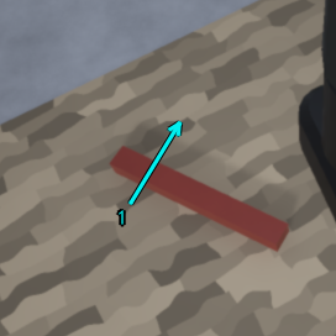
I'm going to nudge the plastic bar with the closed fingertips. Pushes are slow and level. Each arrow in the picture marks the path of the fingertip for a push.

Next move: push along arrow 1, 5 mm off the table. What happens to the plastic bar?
It slides, and turns clockwise by about 40° (seen from above).
